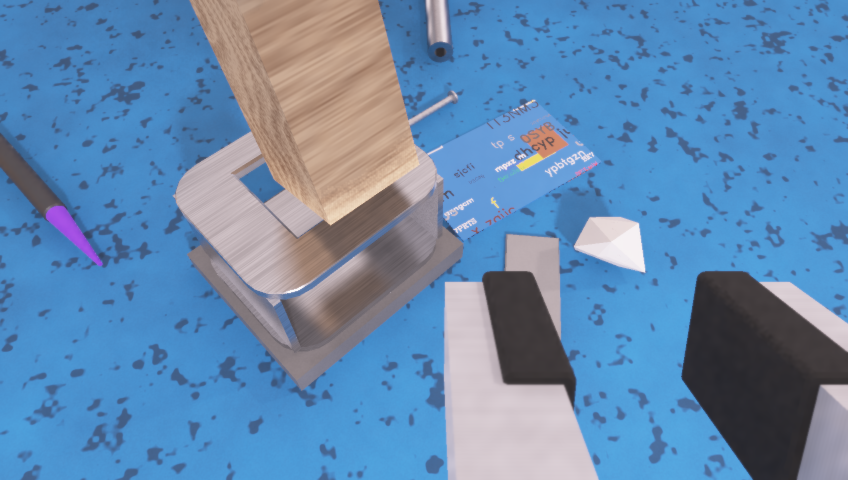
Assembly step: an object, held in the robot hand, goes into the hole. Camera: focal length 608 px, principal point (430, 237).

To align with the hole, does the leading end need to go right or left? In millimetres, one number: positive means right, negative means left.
-13

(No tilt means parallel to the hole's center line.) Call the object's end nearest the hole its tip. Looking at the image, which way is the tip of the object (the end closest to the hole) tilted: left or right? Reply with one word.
right

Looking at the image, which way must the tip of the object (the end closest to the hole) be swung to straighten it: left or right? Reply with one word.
left

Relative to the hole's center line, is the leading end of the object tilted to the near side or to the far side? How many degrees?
14° to the near side

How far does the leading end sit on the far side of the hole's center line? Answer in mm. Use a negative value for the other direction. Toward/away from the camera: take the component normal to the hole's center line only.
-10

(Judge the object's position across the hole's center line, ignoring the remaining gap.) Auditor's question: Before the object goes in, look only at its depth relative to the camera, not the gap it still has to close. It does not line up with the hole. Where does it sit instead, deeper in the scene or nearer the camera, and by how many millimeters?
Nearer the camera, 10 mm

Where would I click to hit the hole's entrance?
(308, 174)

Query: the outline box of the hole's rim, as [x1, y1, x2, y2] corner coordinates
[234, 120, 382, 235]

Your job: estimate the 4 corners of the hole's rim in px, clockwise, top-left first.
(234, 173), (317, 120), (382, 175), (297, 235)

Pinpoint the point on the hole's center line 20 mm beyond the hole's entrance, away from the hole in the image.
(298, 137)

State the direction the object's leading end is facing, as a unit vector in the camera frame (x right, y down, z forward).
[0.18, 0.70, 0.69]

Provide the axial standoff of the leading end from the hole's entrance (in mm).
9

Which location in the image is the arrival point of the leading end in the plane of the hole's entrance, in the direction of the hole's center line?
(347, 187)

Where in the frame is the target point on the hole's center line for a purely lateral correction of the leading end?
(304, 158)
